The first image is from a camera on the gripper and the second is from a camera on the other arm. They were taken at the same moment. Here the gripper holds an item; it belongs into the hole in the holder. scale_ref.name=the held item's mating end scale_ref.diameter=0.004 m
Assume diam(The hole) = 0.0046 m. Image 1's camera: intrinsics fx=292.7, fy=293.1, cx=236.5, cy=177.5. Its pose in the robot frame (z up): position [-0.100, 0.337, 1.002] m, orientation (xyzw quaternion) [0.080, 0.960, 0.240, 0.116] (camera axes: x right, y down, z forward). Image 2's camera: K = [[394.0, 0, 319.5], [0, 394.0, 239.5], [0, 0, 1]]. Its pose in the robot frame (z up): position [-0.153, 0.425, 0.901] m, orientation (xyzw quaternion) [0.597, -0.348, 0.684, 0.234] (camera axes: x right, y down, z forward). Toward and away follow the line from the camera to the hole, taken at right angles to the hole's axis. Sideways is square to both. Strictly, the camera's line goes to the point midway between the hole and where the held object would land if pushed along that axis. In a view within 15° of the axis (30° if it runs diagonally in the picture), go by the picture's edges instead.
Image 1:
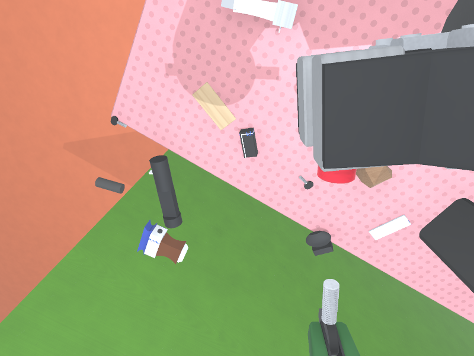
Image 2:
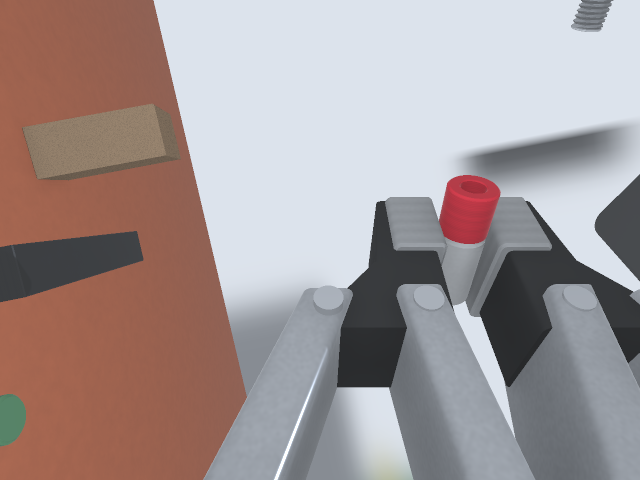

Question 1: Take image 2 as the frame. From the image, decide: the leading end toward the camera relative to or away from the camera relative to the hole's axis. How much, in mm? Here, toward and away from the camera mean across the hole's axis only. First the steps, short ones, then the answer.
Image 2: leading end at [585, 28], hole at [473, 186]
Image 1: leading end at [331, 283], hole at [335, 177]
Let g be the gap along the axis, d the offset away from image 2's camera, and s the offset to the right in image 2
s ≈ 8.6 mm
In image 2 it looks 24.4 mm out along the axis: 0.89 g + 0.46 d - 0.03 s = 24.4
In image 1 it looks 2.3 mm across the axis (right is positive): -0.7 d + 0.72 s = 2.3
Solving: g = 24.8 mm, d = 5.6 mm
So: 5.6 mm away
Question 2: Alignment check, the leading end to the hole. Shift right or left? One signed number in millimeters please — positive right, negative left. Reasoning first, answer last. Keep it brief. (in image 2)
Leading end at [585, 28], hole at [473, 186]
Gap along the axis ≈ 25.0 mm
Pushed straight in, it lands at [528, 183]
Its miss has a component of 51.5 px right
Scale that way ≈ 6.01 px/mm
Offset = 51.5 / 6.01 = 8.6 mm
So: -8.6
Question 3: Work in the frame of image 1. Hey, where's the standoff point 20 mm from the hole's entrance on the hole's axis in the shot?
[326, 243]
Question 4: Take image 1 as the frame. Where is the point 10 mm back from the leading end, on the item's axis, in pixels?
[329, 313]
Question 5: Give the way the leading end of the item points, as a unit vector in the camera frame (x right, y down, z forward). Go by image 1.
[-0.06, -0.93, -0.37]
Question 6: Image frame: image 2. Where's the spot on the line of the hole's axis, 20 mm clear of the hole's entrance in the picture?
[506, 67]
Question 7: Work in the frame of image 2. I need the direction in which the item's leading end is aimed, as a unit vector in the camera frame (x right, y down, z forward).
[0.00, 0.75, 0.66]
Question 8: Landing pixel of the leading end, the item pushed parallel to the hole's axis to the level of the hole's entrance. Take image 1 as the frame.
[344, 193]
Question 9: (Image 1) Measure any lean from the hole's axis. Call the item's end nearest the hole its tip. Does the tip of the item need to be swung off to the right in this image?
Yes.
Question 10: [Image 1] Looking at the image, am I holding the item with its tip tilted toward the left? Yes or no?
Yes
